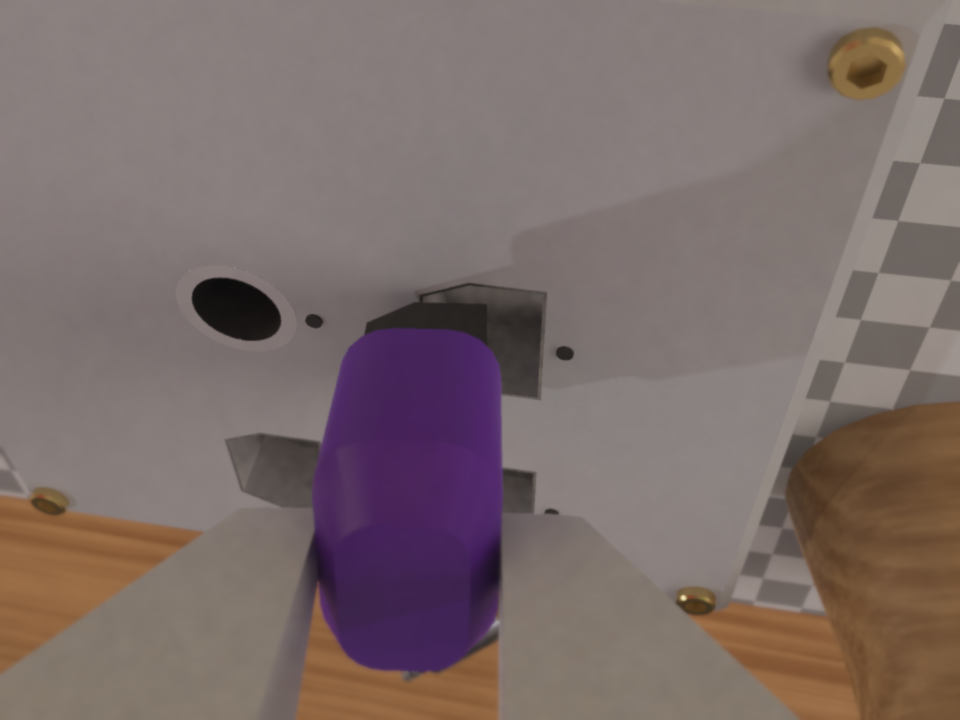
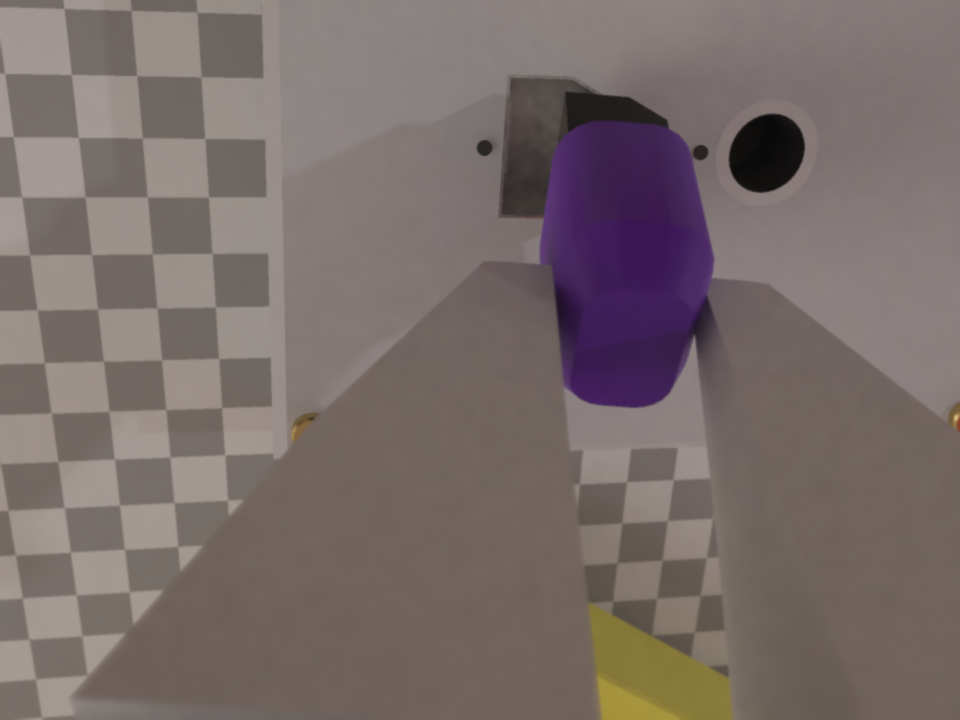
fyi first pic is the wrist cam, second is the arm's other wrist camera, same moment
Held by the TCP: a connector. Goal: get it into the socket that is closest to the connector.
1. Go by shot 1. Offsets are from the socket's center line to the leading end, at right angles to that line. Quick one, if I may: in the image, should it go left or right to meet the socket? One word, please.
right

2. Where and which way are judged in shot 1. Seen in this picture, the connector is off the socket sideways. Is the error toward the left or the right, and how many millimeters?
Toward the left, 5 mm

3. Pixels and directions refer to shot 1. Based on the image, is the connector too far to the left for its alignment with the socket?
Yes

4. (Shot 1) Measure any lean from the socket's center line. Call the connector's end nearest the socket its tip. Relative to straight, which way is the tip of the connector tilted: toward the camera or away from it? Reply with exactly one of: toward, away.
away

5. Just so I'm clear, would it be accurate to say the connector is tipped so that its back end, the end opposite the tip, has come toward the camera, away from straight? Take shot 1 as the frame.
Yes

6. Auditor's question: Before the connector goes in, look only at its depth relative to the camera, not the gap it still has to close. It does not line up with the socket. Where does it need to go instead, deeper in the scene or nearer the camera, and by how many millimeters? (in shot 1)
Nearer the camera, 1 mm

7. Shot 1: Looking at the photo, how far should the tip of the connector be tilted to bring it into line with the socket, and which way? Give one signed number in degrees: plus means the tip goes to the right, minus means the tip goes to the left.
5°
